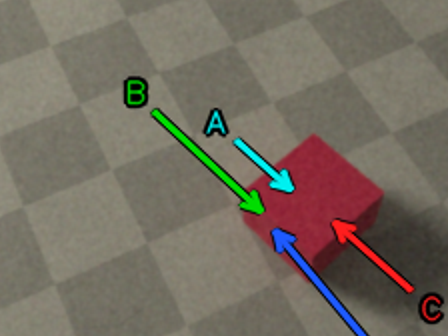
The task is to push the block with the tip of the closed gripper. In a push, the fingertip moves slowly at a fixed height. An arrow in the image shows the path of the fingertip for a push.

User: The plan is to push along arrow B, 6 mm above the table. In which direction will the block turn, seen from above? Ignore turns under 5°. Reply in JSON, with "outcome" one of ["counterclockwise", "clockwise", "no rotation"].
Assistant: {"outcome": "counterclockwise"}
